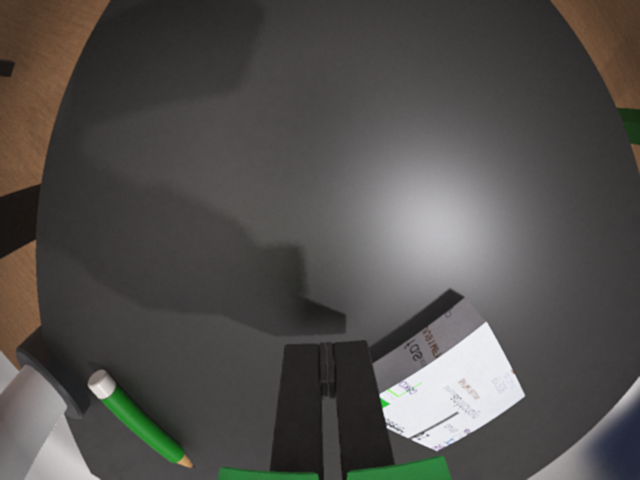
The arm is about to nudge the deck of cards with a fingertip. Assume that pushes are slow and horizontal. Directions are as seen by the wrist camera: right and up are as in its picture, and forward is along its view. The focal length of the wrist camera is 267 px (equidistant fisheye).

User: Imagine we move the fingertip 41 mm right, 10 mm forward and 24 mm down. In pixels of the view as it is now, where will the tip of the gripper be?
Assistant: [411, 383]

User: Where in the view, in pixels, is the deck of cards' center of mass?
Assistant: [451, 393]

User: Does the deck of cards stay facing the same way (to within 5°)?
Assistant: Yes.

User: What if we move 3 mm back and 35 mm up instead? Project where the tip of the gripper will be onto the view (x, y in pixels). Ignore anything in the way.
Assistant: [326, 265]

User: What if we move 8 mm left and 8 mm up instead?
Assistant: [305, 332]
